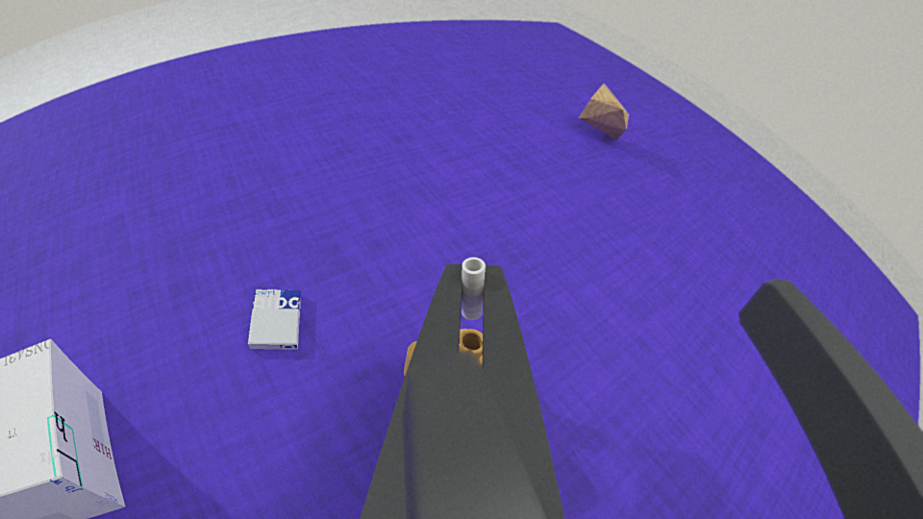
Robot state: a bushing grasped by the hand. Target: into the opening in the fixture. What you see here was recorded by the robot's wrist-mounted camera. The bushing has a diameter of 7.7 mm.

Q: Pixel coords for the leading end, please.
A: (472, 312)
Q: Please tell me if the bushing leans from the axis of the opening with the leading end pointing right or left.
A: right
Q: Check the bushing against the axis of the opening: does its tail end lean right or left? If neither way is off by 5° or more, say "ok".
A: left
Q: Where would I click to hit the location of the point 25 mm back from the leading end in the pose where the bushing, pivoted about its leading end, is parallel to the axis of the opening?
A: (487, 269)
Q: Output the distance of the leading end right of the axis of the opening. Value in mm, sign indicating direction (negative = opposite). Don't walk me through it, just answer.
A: -4.3
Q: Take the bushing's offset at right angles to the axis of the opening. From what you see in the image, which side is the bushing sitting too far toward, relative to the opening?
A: The left
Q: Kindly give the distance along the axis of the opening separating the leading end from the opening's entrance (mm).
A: 14.1 mm
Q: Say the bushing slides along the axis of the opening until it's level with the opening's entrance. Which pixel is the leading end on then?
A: (464, 332)
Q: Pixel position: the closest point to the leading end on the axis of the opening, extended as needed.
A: (480, 321)
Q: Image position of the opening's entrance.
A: (472, 340)
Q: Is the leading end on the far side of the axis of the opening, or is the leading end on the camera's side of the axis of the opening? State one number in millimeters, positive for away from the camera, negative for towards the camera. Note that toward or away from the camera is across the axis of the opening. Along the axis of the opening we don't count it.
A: 2.5
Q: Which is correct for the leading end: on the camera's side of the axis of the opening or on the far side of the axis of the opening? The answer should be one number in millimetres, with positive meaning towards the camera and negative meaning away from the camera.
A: -2.5
